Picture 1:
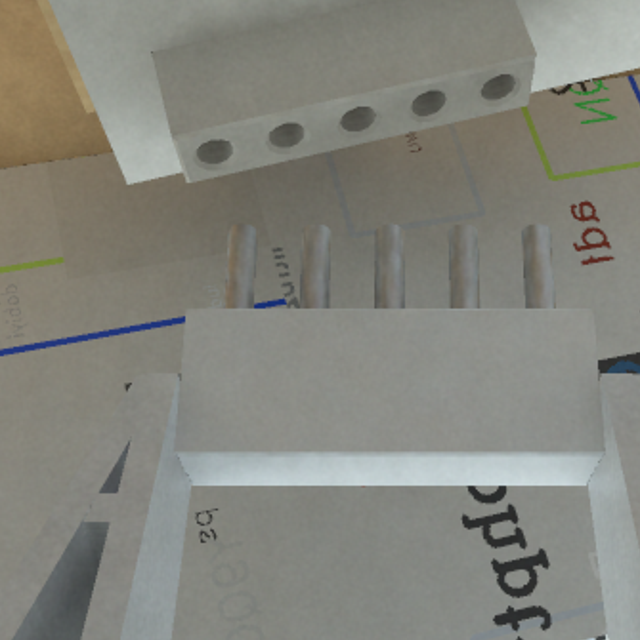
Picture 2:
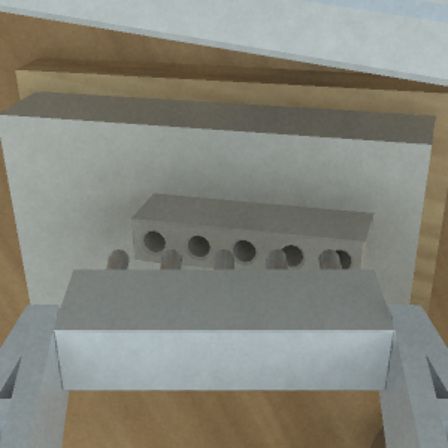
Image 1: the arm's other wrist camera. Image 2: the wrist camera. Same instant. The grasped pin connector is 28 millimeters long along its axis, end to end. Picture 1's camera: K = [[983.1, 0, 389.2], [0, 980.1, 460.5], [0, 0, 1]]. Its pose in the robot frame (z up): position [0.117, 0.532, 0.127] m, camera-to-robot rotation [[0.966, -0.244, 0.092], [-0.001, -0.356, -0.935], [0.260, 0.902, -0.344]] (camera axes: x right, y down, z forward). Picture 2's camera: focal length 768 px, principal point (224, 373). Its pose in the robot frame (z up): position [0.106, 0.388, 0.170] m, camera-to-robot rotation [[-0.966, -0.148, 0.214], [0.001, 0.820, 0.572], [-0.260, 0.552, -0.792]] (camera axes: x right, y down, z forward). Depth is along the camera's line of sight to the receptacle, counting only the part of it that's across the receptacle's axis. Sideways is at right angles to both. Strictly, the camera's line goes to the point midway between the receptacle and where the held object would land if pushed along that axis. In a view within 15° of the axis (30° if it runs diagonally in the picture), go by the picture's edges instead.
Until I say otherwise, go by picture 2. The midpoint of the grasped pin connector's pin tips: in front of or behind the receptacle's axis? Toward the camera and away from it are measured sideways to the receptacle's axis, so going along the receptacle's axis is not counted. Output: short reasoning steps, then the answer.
Picture 2: leading end at (224, 258), receptacle at (243, 252)
Picture 1: leading end at (389, 232), receptacle at (359, 122)
Let g be the gap along the axis, d the offset away from picture 2's camera, and s the offset to the right in picture 2
s ≈ -2.2 mm
In picture 2 it looks 2.3 mm out along the axis: 0.49 g + 0.87 d + 0.02 s = 2.3
In picture 1 it looks 11.8 mm out along the axis: 0.78 g - 0.5 d - 0.38 s = 11.8
Solving: g = 11.6 mm, d = -3.8 mm
=> In front
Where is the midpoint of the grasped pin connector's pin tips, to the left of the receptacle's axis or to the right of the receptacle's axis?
Left
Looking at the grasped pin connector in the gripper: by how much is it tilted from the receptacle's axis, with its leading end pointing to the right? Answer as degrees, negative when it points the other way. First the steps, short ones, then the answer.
Leading end at (224, 258)
20 mm back along its center line: (224, 327)
If it were straight, that would be at (184, 324)
The difference has a component of 35.6 px to the right
At about 7.6 px/mm, that's 35.6 / 7.6 = 4.7 mm
Its back end leans asin(4.7 / 20) = 14° that way, so its leading end points to the left
=> -14
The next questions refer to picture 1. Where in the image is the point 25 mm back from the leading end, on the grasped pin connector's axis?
(389, 443)
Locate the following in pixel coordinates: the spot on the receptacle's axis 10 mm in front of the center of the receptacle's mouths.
(383, 196)
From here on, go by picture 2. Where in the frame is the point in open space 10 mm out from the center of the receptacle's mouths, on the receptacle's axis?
(228, 279)
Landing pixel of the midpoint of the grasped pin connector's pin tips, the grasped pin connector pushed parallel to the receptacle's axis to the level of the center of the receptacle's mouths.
(242, 228)
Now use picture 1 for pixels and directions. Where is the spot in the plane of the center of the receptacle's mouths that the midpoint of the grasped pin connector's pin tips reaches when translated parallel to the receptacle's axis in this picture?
(363, 148)
